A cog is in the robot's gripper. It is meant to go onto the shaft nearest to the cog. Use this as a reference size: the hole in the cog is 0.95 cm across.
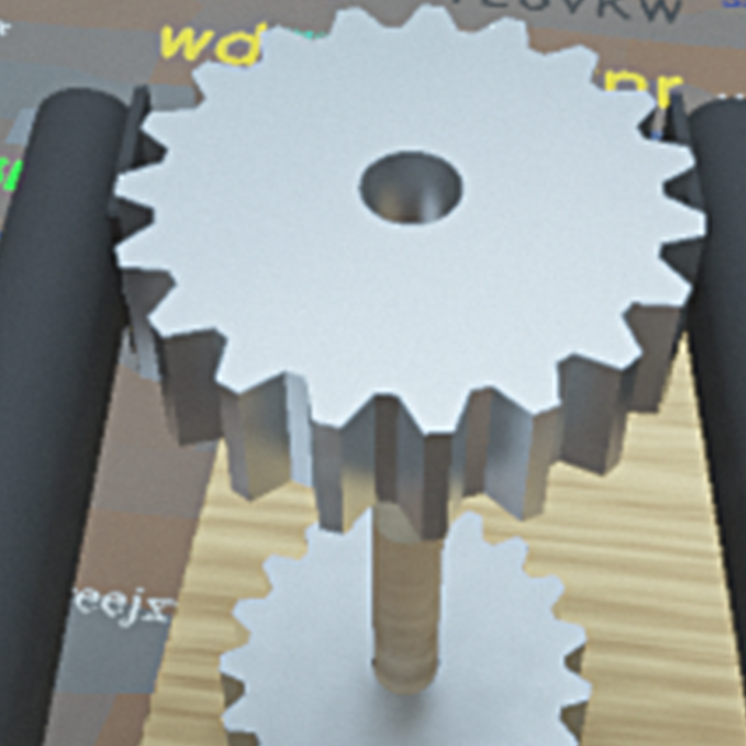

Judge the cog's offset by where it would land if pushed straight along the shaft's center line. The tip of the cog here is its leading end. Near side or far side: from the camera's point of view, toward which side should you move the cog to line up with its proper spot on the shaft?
Far side

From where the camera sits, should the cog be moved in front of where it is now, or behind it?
behind

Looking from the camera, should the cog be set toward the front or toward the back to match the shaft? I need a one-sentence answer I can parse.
It should be set toward the back.
